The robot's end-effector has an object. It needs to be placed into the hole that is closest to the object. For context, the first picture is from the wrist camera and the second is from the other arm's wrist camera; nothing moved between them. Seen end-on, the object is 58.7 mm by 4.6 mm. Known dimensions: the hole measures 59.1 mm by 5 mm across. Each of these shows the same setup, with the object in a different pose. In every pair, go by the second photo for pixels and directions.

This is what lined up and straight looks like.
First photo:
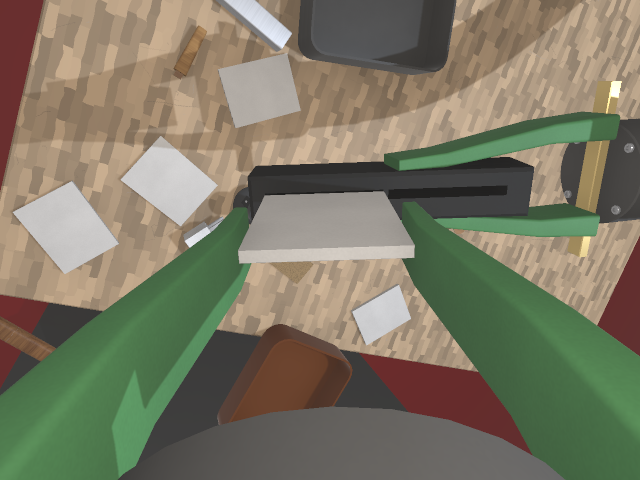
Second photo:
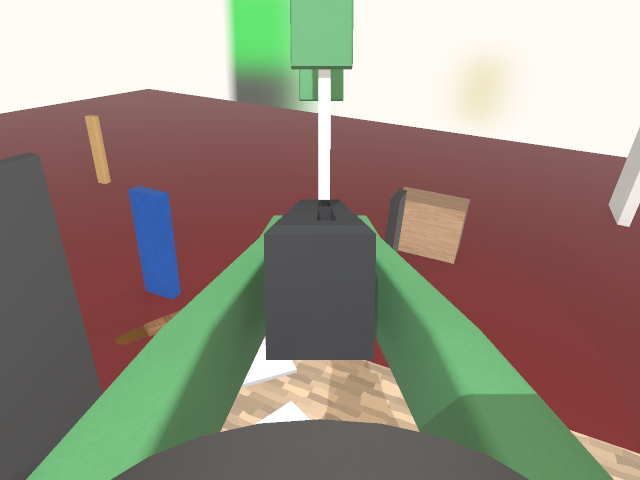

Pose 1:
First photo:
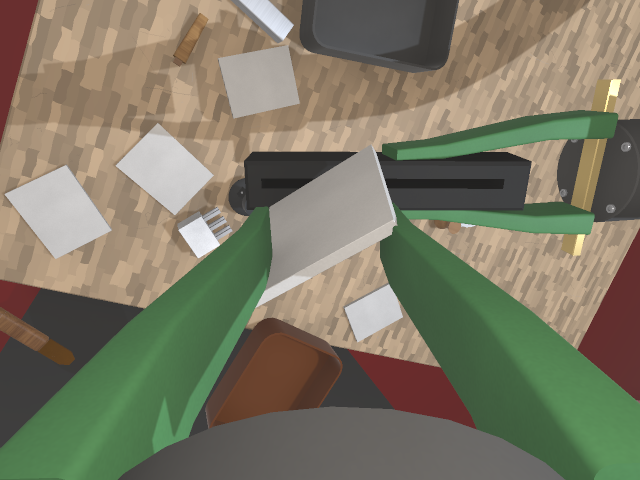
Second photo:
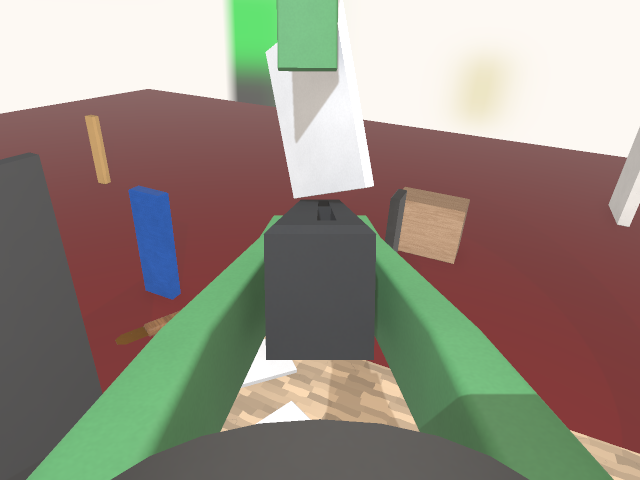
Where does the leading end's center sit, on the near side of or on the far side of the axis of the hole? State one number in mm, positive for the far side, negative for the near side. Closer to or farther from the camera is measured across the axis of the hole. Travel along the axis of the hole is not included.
0.0

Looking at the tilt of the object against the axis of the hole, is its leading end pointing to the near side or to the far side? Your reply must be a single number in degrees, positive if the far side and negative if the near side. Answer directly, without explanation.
-0.1

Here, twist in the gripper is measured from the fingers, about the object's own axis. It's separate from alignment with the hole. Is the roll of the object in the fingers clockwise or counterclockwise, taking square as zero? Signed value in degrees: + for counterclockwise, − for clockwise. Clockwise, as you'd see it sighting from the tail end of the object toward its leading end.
31.6

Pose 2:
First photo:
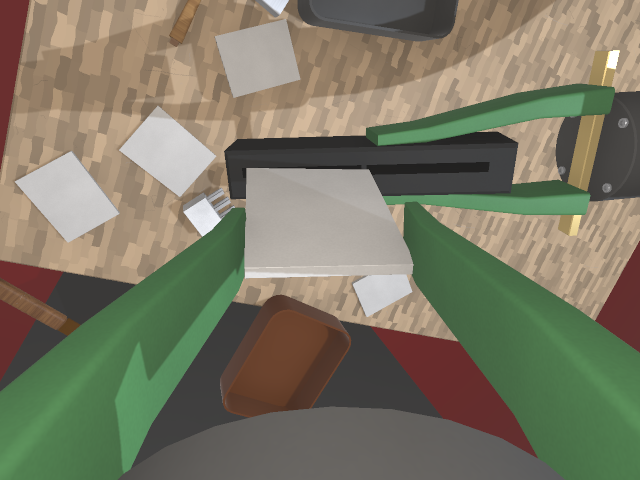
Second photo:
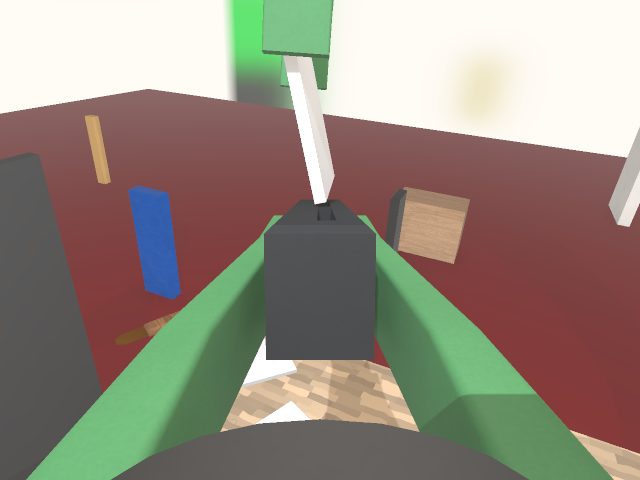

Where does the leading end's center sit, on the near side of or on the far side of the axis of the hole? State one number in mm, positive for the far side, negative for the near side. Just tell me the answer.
-4.1

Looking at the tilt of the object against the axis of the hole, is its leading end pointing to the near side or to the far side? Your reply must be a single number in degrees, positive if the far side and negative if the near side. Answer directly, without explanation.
9.7

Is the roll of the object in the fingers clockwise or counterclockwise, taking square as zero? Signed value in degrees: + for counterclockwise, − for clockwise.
-6.5

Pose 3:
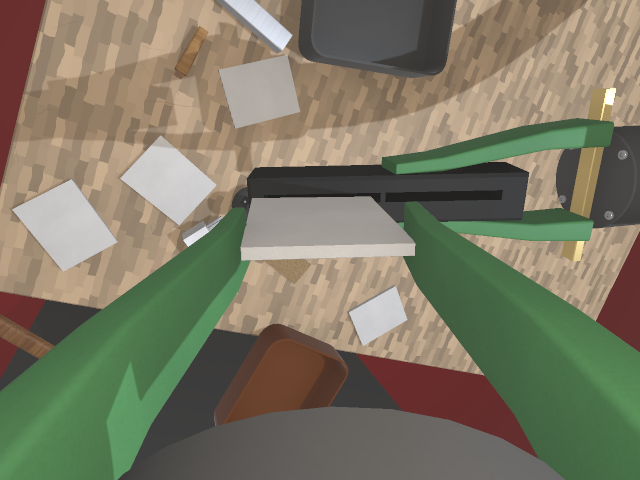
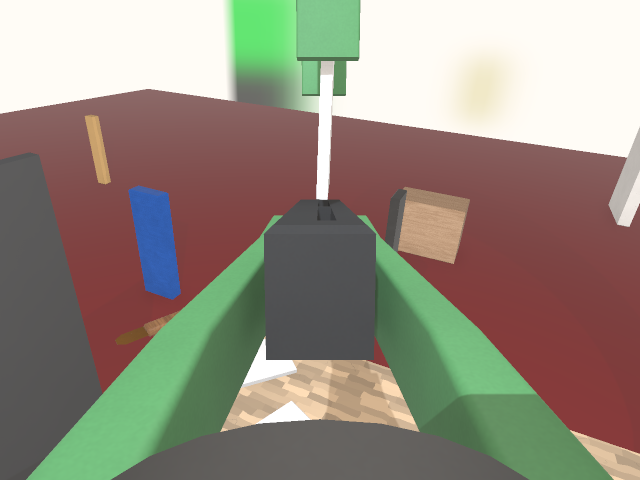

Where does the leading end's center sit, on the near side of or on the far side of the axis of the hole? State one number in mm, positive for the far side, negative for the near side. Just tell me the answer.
5.1

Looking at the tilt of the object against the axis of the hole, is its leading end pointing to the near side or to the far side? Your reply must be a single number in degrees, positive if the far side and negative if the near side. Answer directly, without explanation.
5.8

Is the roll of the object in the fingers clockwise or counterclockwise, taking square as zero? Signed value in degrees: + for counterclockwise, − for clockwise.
-2.5
